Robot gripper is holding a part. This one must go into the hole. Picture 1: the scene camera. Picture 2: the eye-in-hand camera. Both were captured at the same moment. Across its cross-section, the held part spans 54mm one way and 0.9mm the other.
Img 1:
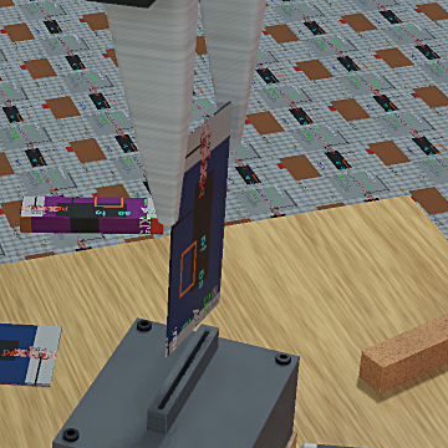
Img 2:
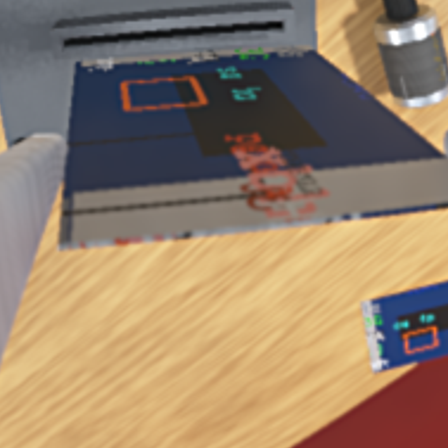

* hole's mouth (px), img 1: (184, 367)
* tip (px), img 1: (193, 328)
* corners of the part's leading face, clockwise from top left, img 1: (216, 303), (218, 304), (168, 356), (166, 355)
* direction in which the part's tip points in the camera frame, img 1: [-0.01, 0.88, 0.48]
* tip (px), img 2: (194, 53)
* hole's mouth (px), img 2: (171, 33)
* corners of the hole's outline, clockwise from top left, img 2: (63, 39), (281, 21), (282, 30), (64, 47)
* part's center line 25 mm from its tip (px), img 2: (211, 83)
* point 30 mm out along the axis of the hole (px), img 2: (164, 70)
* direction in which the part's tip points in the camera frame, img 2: [-0.16, -0.36, 0.92]
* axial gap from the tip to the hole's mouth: 15.5 mm
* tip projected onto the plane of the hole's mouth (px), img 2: (195, 36)
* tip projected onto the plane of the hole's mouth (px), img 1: (192, 359)
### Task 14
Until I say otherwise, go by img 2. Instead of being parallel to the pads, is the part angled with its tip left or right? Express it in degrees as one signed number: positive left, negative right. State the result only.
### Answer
9
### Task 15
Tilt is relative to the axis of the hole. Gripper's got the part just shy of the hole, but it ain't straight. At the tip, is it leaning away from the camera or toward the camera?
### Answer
Away
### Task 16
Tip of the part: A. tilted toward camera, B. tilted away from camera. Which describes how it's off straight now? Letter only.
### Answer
B
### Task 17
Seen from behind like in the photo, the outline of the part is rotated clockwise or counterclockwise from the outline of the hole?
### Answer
clockwise
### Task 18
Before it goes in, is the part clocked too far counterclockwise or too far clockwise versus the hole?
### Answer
clockwise
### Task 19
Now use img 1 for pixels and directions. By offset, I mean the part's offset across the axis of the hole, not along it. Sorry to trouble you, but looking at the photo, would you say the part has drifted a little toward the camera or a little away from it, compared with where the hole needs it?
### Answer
away
